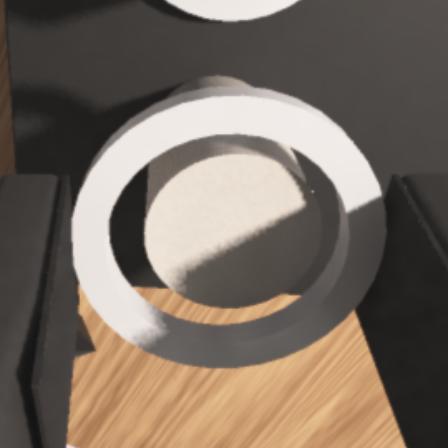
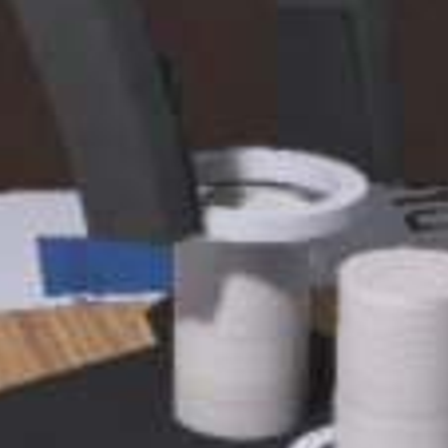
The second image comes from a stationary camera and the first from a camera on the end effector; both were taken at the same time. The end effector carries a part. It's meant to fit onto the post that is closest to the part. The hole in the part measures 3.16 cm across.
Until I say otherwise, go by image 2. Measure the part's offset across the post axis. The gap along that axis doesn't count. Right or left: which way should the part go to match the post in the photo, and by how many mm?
Left, 1.6 mm
